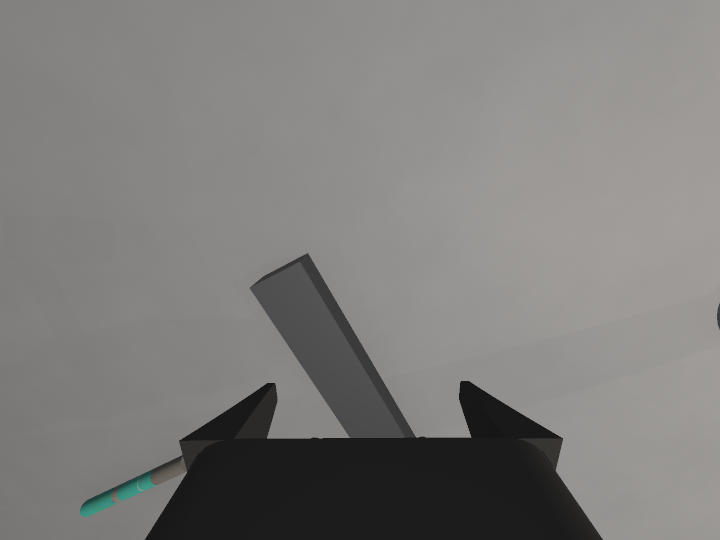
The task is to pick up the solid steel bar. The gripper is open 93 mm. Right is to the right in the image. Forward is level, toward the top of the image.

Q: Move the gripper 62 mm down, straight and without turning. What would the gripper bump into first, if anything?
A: Nothing

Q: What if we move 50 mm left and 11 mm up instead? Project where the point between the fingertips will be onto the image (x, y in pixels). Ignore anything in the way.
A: [260, 406]

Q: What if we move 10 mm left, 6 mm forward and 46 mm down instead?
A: [350, 333]

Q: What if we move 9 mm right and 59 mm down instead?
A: [378, 332]

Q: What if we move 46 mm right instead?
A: [458, 391]
